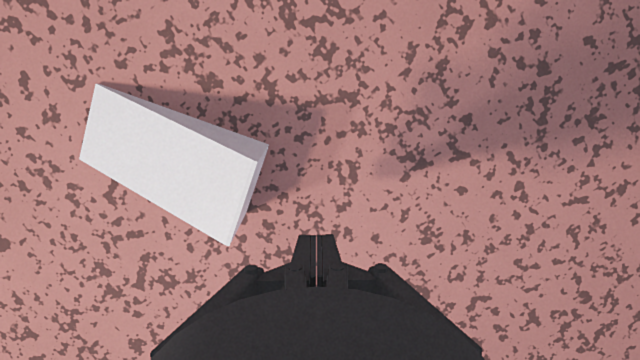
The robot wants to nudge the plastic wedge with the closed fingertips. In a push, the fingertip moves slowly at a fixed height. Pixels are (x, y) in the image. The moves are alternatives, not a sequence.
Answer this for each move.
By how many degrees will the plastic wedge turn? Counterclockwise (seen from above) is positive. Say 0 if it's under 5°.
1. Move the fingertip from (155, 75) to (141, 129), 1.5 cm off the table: 18
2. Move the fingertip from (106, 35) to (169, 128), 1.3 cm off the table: 17
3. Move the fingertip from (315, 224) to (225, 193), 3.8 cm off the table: 0
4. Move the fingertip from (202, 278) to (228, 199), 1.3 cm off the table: 20
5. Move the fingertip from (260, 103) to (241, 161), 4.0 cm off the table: -10
